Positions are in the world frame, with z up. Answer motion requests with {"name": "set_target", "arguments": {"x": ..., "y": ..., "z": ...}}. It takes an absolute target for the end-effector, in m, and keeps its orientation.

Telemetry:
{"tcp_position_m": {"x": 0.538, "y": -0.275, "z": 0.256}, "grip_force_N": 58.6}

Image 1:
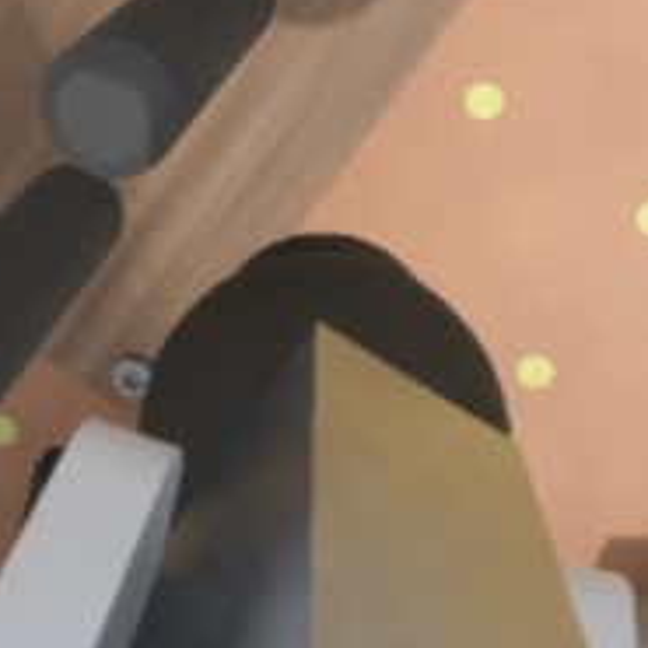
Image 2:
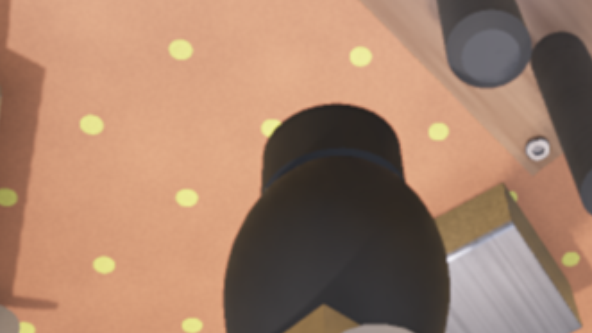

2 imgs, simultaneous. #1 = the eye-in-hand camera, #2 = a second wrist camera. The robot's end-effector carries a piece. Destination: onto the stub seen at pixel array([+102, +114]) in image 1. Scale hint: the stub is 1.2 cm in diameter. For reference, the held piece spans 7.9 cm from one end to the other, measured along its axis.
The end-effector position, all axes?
{"x": 0.538, "y": -0.275, "z": 0.256}

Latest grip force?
58.6 N

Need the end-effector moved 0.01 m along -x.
{"name": "set_target", "arguments": {"x": 0.528, "y": -0.275, "z": 0.256}}
